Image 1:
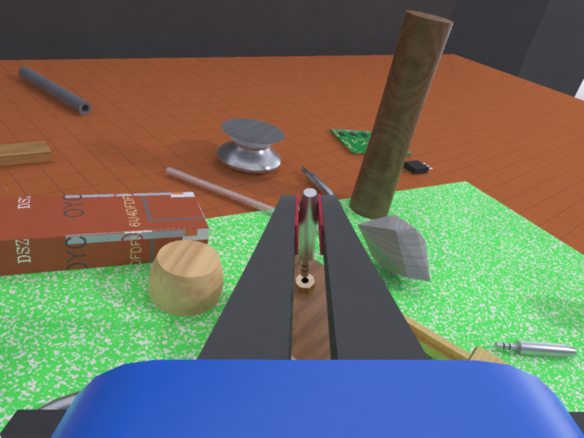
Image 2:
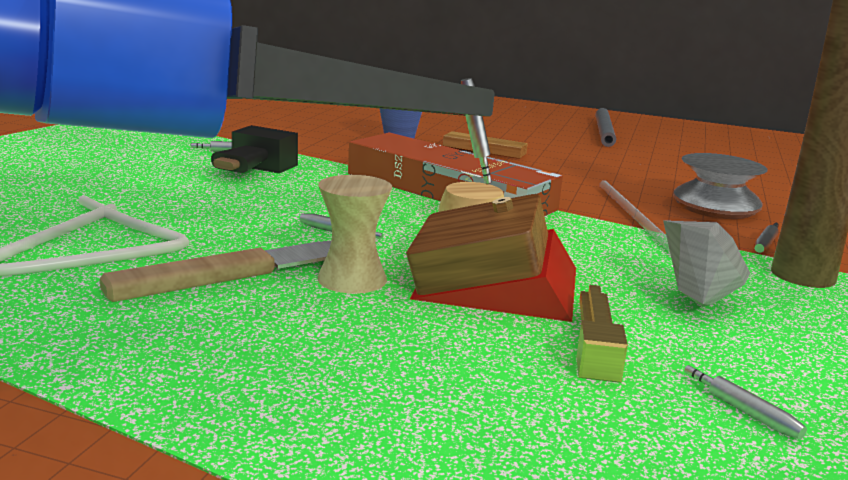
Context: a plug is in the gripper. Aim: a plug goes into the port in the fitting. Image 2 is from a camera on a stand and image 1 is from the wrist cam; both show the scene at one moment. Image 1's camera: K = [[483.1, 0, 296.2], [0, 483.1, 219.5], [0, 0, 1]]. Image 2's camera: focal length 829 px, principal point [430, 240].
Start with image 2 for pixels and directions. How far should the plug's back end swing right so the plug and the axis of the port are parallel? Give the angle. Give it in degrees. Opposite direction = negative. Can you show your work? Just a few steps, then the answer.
Leading end at [488, 183]
50 mm back along its center line: [466, 79]
If it were straight, that would be at [463, 79]
The difference has a component of 2.5 px right
At about 2.21 px/mm, that's 2.5 / 2.21 = 1.1 mm
Its back end leans asin(1.1 / 50) = 1° that way, so its leading end points left
Final answer: -1

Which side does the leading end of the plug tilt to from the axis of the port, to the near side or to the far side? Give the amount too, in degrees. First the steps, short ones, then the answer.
If it were straight, the plug would be seen about 76° from end-on
It's seen about 74° from end-on
Its back end leans 76 - 74 = 2° to the near side, so its leading end points to the far side
Final answer: far side, 2°

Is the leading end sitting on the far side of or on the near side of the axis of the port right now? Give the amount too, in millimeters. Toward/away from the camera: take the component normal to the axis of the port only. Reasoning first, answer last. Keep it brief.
Image 2: leading end at [488, 183], port at [501, 200]
Image 1: leading end at [304, 275], port at [305, 280]
Let g be the gap along the axis, d the offset away from image 2's camera, and s the offset to the right in image 2
s ≈ -4.2 mm
In image 2 it looks 9.1 mm out along the axis: 0.97 g + 0.26 d = 9.1
In image 1 it looks -0.2 mm across the axis (right is positive): -0.86 d + 0.51 s = -0.2
Solving: g = 10.0 mm, d = -2.3 mm
Final answer: near side, 2.3 mm
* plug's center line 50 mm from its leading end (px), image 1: [310, 192]
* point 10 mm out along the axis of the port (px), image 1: [305, 266]
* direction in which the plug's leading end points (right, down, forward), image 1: [-0.03, 0.70, 0.71]
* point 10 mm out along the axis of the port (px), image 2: [496, 180]
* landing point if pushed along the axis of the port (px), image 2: [493, 203]
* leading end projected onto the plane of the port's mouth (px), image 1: [304, 288]

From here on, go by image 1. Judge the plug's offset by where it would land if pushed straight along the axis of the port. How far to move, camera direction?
4.8 mm away from the camera.

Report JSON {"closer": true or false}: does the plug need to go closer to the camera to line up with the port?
{"closer": false}
